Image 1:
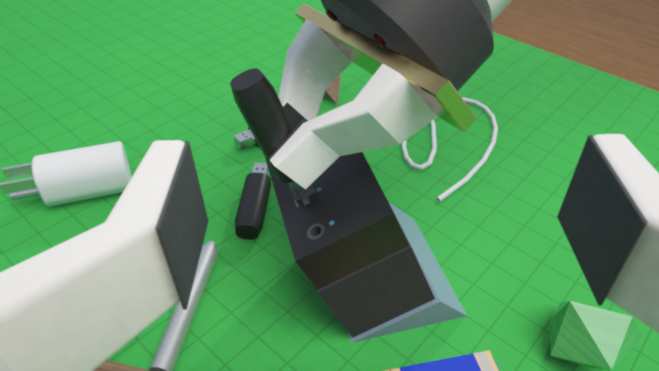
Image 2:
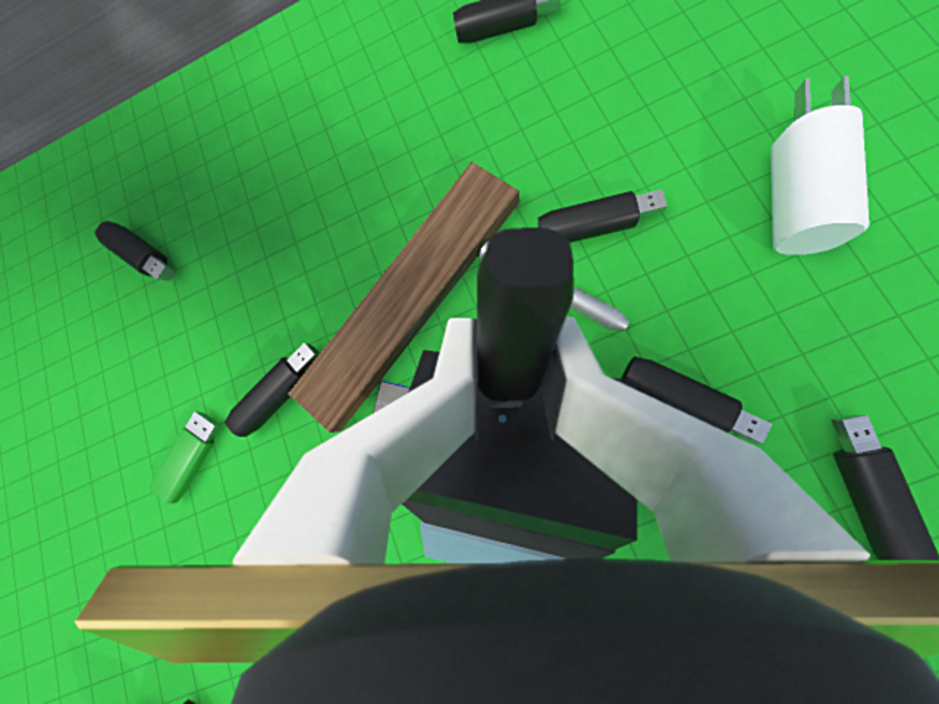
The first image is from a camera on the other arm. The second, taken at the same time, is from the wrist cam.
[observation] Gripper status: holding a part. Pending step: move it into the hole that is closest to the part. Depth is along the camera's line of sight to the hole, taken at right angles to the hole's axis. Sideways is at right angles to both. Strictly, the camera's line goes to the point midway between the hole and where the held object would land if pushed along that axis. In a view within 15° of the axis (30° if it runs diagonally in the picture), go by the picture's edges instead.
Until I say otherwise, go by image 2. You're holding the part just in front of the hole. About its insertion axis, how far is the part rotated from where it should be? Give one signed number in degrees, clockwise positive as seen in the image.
-13.3°
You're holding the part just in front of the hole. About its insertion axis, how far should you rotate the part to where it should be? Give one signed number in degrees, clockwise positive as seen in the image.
+13.3°
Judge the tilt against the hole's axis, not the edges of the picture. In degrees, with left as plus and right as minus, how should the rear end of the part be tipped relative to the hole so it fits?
+4.4°
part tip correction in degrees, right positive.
4.4
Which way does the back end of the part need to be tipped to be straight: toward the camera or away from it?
The back end needs to be tipped away from the camera.
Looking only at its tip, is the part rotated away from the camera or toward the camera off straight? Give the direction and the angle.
Away from the camera, 4.7°
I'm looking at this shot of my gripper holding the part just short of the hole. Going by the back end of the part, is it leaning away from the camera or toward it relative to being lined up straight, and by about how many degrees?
Toward the camera, 4.7°
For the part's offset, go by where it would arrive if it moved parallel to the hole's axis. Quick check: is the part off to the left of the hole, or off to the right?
It's off to the left.
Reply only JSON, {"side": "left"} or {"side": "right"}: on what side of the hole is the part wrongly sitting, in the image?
{"side": "left"}
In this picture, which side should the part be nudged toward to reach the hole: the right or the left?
It should be nudged toward the right.
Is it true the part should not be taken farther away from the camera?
No
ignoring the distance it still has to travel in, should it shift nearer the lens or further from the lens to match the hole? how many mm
further from the lens, 1 mm
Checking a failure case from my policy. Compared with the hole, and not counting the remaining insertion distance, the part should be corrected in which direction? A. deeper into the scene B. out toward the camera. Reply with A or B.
A
